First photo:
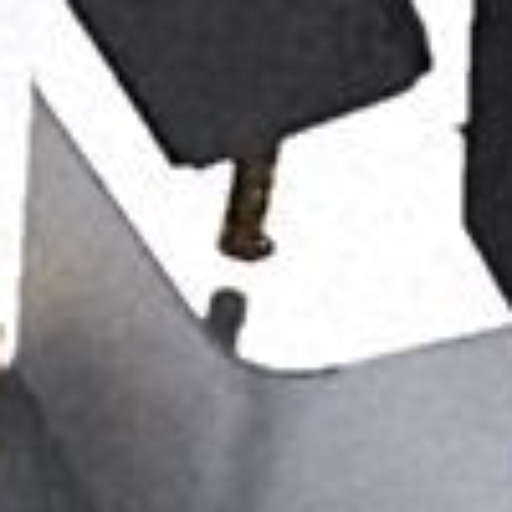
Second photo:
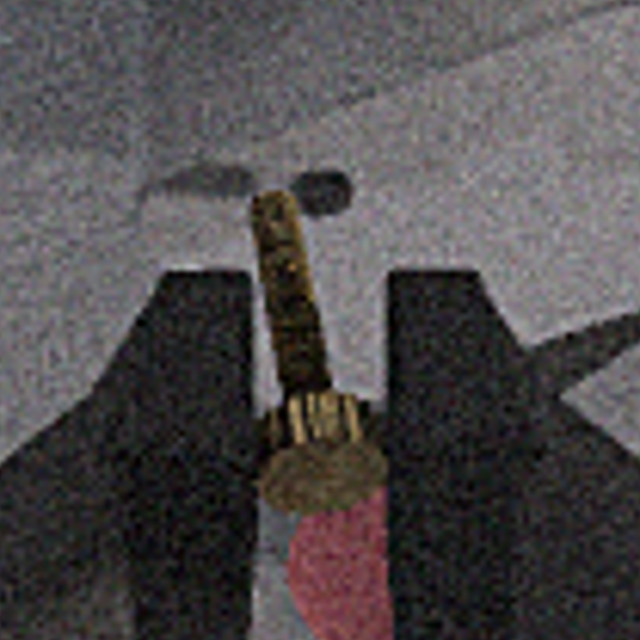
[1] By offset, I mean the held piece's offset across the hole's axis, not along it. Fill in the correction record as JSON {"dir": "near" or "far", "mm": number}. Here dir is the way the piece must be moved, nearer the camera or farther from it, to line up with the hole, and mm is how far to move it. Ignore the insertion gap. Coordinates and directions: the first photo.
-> {"dir": "far", "mm": 4.1}

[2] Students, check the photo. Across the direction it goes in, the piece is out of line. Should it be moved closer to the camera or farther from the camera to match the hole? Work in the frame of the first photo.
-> Farther

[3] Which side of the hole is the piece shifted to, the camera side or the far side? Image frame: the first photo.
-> The camera side, 4.1 mm.

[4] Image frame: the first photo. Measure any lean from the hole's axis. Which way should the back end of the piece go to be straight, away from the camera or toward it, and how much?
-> Toward the camera, 5 degrees.
